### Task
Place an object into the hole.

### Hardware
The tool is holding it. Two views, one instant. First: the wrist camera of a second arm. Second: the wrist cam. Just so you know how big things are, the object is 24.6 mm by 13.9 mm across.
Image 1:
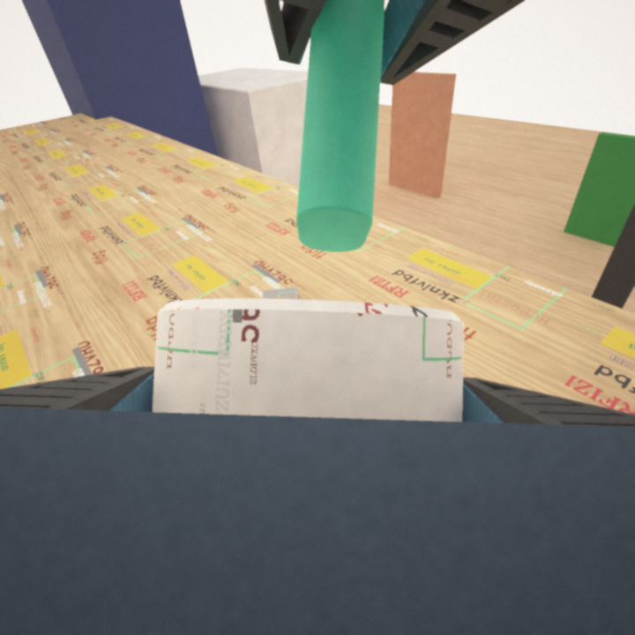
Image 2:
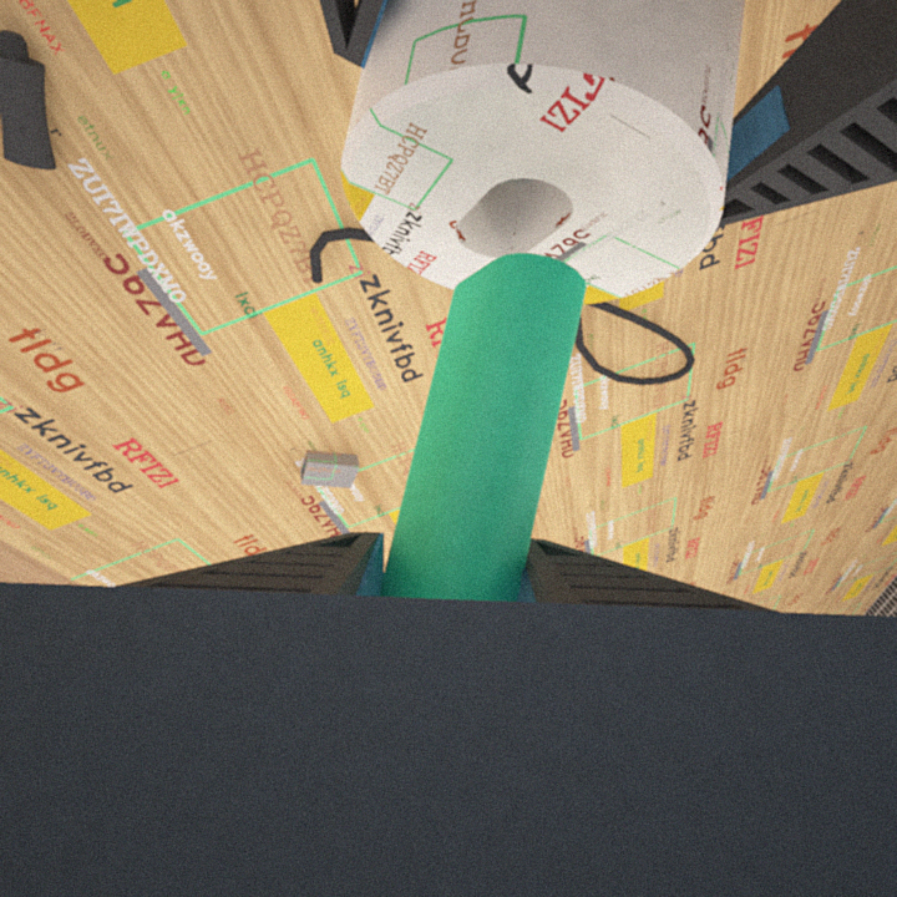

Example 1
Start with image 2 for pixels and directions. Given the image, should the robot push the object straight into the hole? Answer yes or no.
No. Tilt the object's back end 4 degrees right and 3 degrees toward the camera, pivoting on its leading end. Move the object 2.6 mm left and 7.9 mm away from the camera. Then guide it straight in.
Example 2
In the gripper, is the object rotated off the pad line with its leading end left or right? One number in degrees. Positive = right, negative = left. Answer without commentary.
11
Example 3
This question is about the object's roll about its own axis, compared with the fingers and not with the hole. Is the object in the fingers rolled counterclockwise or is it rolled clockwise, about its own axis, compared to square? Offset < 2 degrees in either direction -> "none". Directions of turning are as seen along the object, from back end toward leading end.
clockwise
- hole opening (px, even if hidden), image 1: x=322, y=312
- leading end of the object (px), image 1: x=332, y=234
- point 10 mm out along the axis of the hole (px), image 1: x=324, y=266
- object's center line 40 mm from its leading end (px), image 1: x=345, y=48
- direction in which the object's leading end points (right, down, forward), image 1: [-0.07, 0.99, -0.12]
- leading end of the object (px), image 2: x=516, y=287
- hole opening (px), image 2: x=510, y=223
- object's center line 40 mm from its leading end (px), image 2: x=452, y=555
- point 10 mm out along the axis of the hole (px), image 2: x=500, y=279
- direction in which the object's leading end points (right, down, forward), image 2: [0.23, -0.97, 0.10]
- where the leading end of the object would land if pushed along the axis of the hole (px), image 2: x=531, y=196
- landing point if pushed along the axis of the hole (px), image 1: x=330, y=310
